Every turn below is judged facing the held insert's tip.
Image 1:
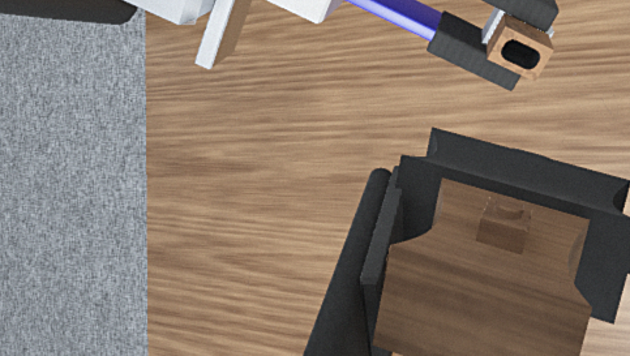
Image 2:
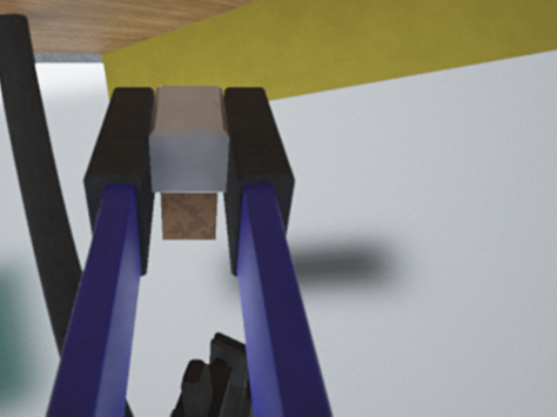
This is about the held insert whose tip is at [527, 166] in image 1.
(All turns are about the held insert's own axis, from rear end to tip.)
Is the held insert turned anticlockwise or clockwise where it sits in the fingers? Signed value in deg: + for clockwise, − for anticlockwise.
-12
